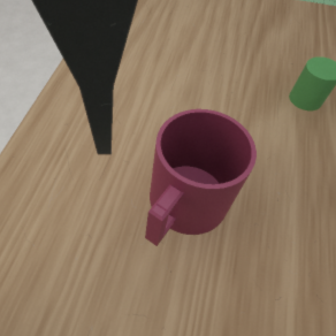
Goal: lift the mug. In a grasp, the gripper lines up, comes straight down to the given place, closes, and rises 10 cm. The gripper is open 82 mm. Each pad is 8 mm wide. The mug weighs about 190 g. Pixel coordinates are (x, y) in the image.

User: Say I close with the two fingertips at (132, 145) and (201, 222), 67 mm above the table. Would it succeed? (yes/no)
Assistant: yes
